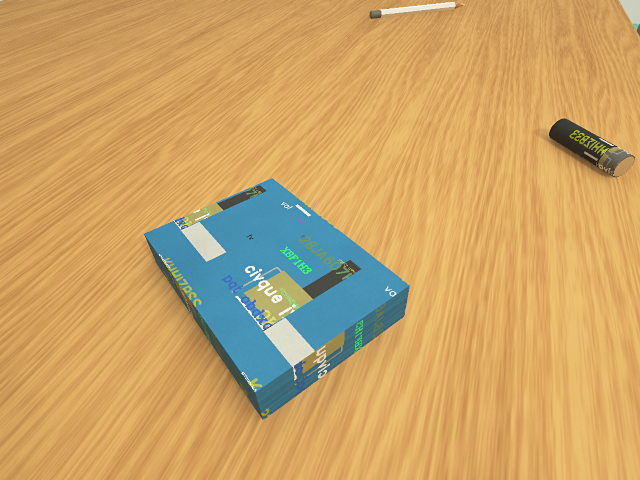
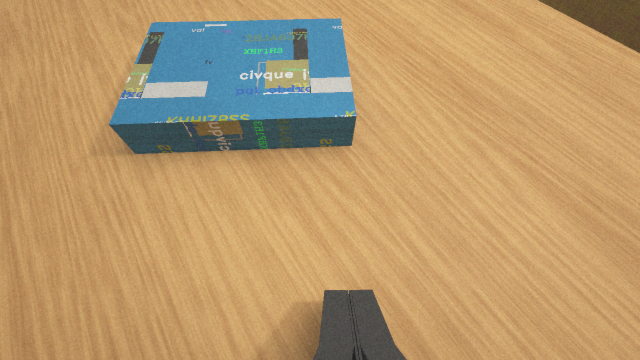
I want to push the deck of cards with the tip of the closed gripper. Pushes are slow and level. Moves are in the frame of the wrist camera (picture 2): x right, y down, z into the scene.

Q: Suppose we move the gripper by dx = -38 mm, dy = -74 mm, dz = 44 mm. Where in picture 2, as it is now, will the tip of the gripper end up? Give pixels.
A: (256, 107)

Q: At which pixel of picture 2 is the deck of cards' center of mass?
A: (246, 80)

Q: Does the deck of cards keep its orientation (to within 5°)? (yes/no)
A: yes
